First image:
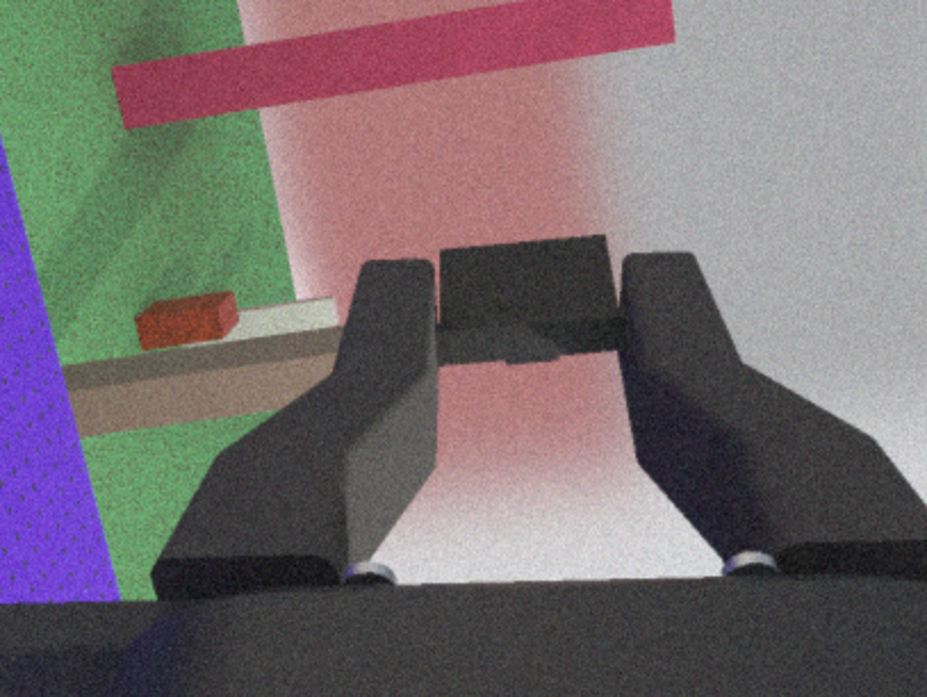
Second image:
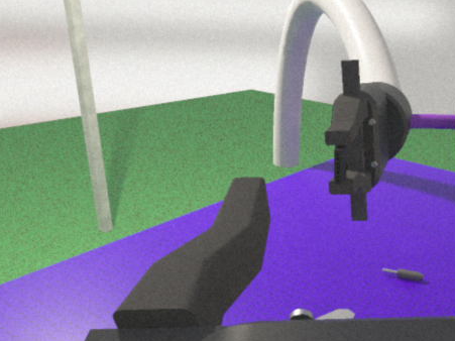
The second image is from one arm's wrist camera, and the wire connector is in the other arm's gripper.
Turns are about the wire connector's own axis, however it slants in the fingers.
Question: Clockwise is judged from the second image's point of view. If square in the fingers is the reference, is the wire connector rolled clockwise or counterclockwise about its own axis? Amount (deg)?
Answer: clockwise, 4 degrees
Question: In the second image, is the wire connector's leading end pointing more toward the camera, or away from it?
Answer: toward
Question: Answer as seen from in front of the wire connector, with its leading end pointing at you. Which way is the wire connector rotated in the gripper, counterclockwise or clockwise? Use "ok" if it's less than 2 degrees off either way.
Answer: clockwise
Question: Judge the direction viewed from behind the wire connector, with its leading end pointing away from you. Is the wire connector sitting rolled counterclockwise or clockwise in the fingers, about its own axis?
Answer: counterclockwise
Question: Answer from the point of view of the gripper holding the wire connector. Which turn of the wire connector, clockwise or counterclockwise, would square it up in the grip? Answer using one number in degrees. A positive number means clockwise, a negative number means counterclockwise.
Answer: 4
